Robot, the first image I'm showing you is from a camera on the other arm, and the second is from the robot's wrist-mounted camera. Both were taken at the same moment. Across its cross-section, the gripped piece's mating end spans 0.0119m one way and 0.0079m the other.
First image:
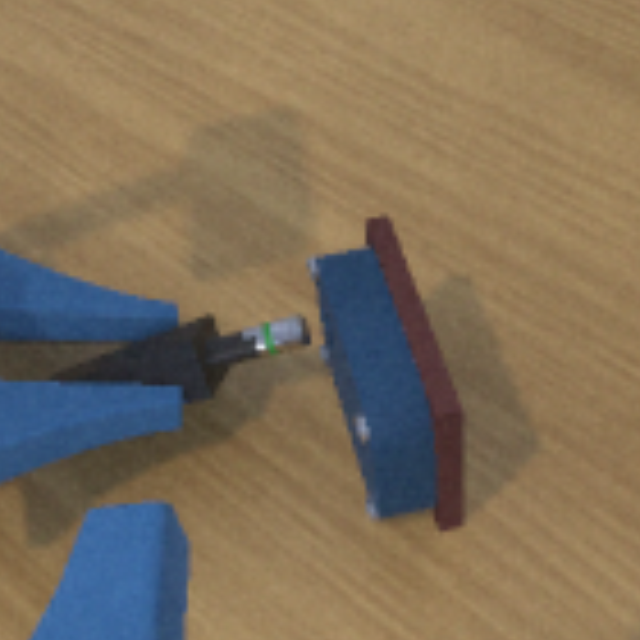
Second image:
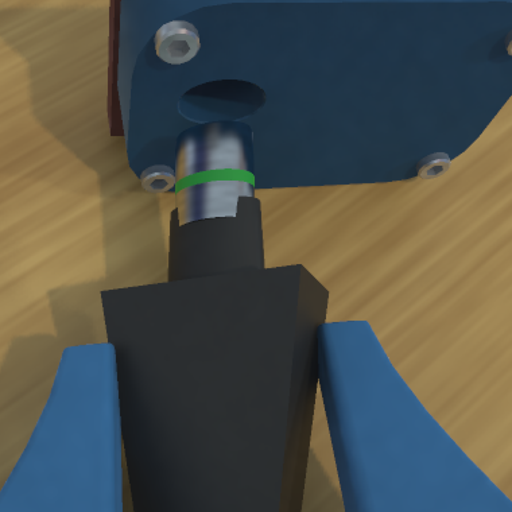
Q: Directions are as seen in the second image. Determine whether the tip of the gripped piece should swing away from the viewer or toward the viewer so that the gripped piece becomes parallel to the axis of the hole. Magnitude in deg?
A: 9 degrees away

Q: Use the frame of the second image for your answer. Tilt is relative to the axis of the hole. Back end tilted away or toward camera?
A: away

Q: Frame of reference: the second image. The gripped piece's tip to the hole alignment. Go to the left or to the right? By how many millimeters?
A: 2.1 mm right

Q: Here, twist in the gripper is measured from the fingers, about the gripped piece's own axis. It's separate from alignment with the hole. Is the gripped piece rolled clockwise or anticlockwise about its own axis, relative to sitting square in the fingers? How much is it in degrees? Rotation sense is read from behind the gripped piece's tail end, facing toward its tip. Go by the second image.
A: 23 degrees anticlockwise

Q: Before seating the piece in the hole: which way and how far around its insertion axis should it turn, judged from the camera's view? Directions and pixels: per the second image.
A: clockwise 33°

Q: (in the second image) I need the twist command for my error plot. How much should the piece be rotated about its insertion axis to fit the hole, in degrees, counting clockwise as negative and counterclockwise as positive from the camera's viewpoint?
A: -33°
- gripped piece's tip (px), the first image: (305, 329)
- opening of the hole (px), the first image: (328, 329)
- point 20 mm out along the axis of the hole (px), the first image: (246, 346)
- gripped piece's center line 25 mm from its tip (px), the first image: (206, 356)
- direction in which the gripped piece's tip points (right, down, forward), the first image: [0.97, -0.24, -0.08]
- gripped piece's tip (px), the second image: (213, 135)
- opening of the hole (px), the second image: (221, 102)
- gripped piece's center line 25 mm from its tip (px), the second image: (215, 301)
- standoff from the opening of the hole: 5.4 mm
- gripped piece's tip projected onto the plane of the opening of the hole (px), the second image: (207, 105)
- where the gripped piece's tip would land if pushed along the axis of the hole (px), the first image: (327, 325)

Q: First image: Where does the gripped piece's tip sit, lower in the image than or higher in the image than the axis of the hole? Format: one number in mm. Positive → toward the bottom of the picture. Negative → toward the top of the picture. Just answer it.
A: -1.2

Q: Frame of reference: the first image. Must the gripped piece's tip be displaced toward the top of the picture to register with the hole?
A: no
